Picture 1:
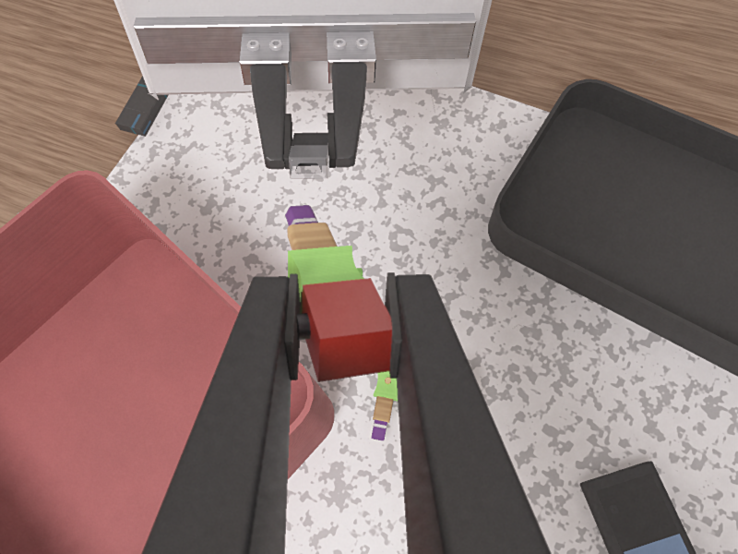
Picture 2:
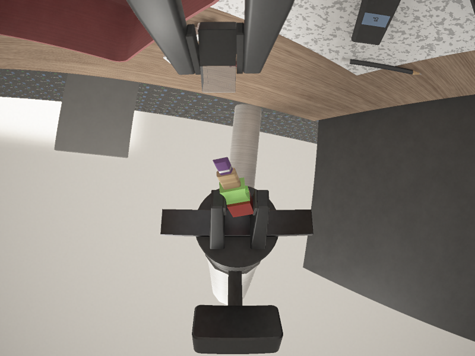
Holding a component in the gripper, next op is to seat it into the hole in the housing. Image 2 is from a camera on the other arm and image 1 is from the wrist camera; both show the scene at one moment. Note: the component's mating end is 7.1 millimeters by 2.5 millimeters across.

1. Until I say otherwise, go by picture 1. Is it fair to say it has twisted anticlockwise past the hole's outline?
No
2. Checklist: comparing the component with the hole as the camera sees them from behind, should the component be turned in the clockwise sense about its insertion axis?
No
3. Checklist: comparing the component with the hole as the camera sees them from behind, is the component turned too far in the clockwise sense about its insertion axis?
Yes
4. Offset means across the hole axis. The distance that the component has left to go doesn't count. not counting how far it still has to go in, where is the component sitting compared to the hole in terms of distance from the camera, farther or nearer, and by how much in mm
nearer, 3.7 mm
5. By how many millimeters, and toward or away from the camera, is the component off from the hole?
3.7 mm toward the camera.
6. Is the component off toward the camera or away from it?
toward
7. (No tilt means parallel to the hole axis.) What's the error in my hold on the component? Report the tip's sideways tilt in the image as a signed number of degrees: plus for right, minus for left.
-14°
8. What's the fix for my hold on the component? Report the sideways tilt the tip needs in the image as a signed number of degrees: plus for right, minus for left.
14°
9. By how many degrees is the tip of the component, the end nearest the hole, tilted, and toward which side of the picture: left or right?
14° to the left
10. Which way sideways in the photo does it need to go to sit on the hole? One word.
right
